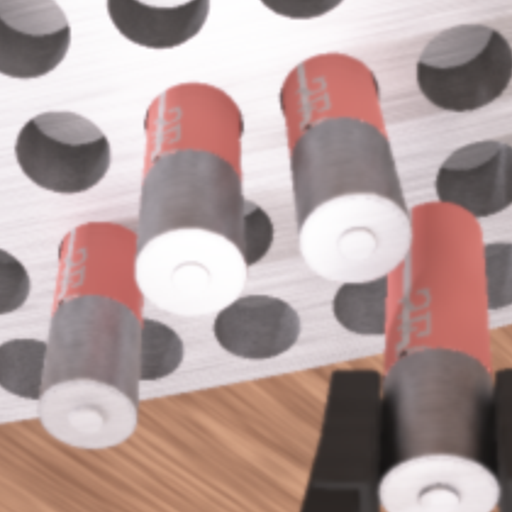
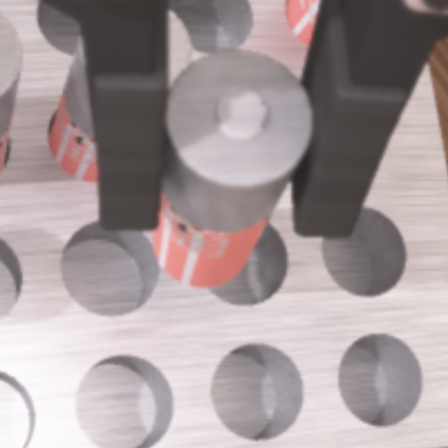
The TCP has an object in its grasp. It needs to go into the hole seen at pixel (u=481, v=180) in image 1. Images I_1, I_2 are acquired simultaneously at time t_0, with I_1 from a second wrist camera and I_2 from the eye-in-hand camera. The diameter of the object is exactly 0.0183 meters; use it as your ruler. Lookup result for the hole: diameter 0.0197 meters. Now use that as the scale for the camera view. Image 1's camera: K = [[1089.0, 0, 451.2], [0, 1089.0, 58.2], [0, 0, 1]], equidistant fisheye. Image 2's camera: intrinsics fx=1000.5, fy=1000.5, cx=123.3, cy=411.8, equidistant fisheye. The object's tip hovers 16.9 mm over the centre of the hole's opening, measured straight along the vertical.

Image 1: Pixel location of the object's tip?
[436, 238]
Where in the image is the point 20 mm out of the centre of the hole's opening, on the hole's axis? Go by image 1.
[503, 236]
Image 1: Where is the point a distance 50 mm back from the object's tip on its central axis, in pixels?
[438, 424]
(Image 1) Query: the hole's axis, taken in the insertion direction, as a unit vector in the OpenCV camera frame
[-0.19, -0.47, 0.86]
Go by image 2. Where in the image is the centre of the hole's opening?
[242, 258]
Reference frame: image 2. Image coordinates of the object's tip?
[202, 239]
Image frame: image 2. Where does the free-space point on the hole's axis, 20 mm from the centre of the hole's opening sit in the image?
[272, 237]
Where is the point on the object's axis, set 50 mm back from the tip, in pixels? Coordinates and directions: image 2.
[228, 153]
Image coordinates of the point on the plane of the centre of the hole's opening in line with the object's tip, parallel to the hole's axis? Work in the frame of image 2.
[181, 258]
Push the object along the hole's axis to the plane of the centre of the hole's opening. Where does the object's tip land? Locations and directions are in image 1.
[422, 189]
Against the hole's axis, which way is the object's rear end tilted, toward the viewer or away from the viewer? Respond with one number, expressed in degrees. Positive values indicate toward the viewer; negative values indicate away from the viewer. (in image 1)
+3
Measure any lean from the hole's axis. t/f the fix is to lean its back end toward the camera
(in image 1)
false
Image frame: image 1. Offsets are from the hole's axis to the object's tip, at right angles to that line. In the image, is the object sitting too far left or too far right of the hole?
Left
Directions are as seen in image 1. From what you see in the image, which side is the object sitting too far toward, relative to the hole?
The left
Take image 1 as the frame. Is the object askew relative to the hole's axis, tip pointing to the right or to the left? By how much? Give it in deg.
right, 9 deg
